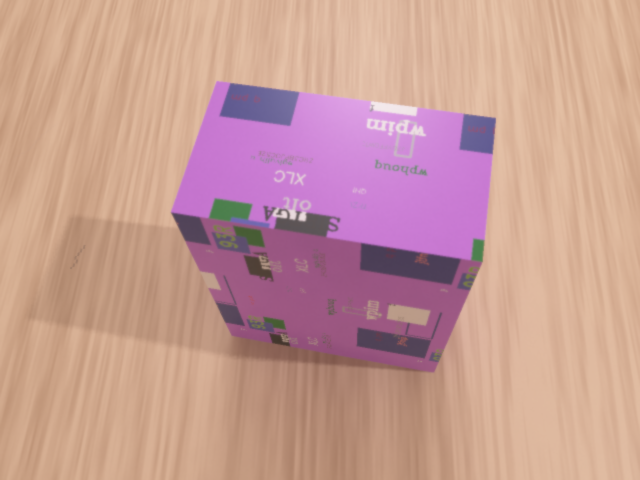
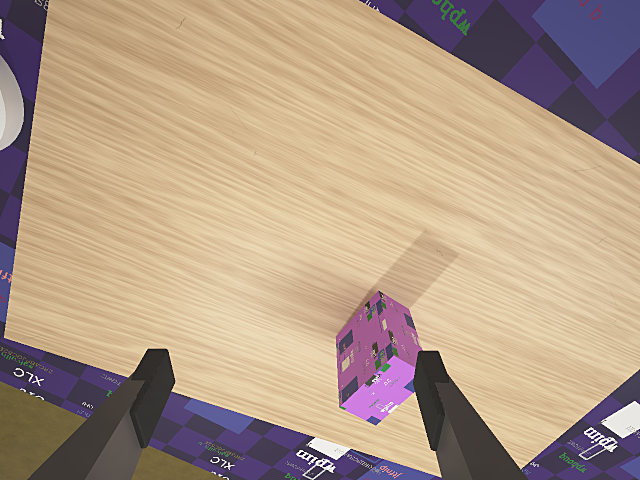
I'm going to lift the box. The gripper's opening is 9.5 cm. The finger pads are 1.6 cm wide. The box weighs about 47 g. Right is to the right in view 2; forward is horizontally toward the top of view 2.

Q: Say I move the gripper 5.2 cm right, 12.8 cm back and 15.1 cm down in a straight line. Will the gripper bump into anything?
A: Yes
